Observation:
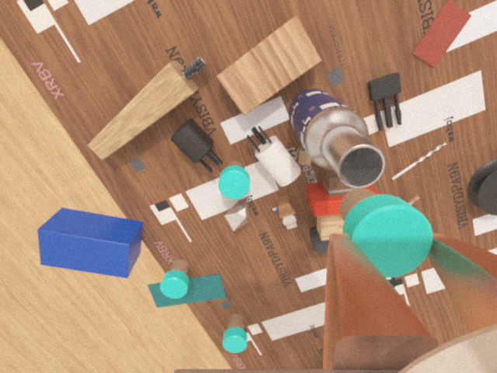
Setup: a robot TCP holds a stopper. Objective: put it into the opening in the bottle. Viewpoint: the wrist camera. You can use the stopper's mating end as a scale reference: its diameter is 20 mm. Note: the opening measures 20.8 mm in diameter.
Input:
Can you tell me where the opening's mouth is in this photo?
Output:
(361, 167)
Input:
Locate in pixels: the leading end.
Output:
(359, 207)
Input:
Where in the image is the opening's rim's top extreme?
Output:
(364, 147)
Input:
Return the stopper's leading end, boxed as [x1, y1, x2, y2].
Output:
[339, 188, 379, 225]
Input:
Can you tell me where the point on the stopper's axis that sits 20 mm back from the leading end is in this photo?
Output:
(375, 224)
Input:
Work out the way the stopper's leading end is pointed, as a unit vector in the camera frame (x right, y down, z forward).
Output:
[0.03, -0.28, 0.96]
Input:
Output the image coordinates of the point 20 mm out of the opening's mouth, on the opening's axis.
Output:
(376, 184)
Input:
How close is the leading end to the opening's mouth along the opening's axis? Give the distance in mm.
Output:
19.1 mm
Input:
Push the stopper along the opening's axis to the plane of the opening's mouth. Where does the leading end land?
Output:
(347, 189)
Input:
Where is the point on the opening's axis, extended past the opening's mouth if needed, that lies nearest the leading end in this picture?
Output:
(376, 183)
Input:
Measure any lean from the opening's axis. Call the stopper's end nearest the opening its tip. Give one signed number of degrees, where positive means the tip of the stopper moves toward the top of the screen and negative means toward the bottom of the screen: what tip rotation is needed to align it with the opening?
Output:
8
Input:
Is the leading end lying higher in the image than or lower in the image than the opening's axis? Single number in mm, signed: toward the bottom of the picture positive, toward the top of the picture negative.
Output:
12.2
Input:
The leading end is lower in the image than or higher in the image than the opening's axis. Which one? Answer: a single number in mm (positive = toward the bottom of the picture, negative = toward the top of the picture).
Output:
12.2
